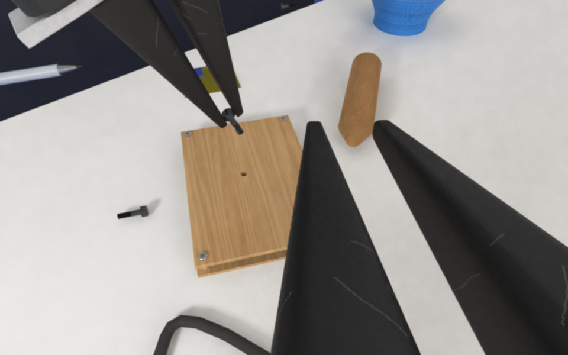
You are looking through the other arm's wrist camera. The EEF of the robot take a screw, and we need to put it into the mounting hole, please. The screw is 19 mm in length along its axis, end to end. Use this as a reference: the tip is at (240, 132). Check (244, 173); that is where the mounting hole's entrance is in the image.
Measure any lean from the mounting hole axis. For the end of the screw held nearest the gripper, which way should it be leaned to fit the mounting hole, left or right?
right

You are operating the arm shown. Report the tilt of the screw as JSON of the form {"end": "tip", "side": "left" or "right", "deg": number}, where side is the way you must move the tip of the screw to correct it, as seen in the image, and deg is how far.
{"end": "tip", "side": "left", "deg": 21}
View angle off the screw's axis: 49 degrees
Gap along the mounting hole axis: 38.6 mm
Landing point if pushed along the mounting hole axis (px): (245, 173)
